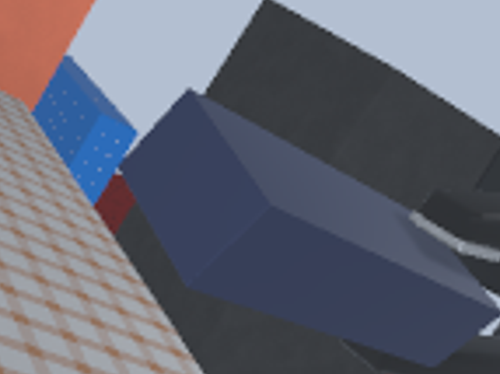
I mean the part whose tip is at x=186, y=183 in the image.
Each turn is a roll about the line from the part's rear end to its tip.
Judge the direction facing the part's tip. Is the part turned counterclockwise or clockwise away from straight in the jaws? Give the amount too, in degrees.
clockwise, 15.0°
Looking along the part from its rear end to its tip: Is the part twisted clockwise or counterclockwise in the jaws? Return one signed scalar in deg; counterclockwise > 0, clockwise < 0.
15.0
